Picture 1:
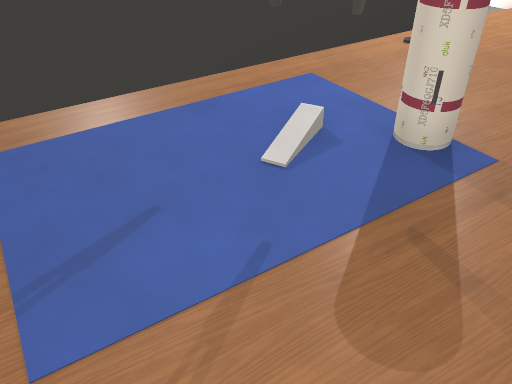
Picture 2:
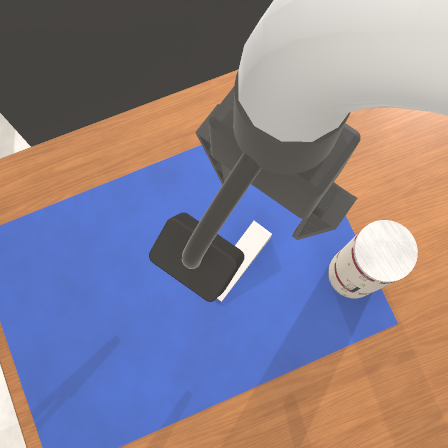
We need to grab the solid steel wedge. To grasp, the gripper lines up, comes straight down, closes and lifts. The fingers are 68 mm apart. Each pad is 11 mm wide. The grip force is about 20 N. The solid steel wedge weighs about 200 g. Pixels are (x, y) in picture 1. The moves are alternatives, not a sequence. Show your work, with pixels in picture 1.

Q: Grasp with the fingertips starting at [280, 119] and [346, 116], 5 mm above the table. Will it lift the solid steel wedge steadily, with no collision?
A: Way in: clear.
The fingers overlap it by 16 mm from their tips.
They meet a corner or a slope.
That's too steep for friction to hold.
Answer: No.

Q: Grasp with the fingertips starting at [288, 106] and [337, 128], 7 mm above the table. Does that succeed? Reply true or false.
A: Way in: clear.
The fingers overlap it by 14 mm from their tips.
They only catch its edge, so the first finger pushes it aside.
Answer: false
